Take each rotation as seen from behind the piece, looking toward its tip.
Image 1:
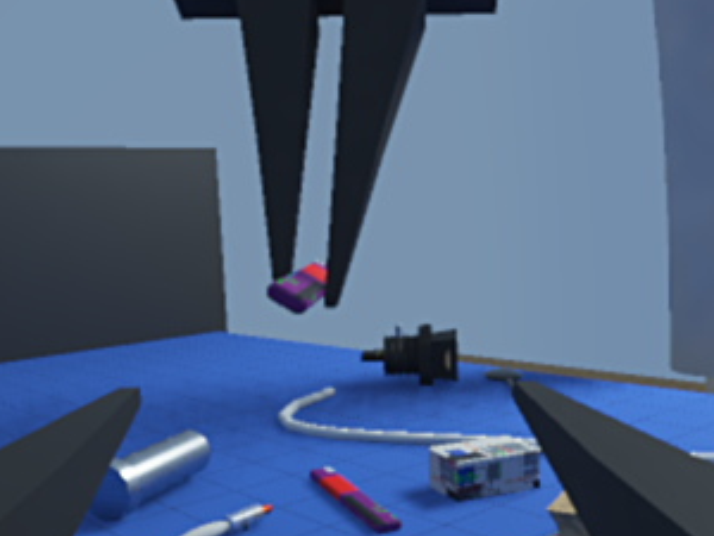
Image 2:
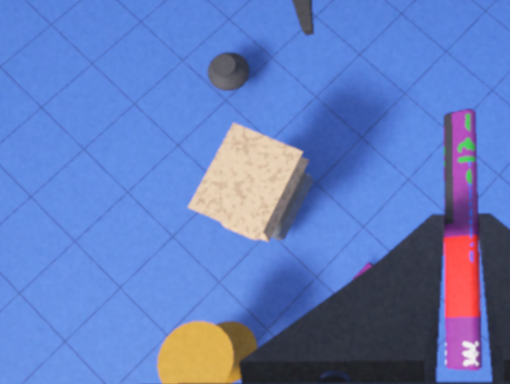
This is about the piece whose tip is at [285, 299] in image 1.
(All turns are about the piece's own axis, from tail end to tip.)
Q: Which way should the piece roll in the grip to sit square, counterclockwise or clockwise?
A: clockwise

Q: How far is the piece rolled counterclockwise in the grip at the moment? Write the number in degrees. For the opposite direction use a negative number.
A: 29

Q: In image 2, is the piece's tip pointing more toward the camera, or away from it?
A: away
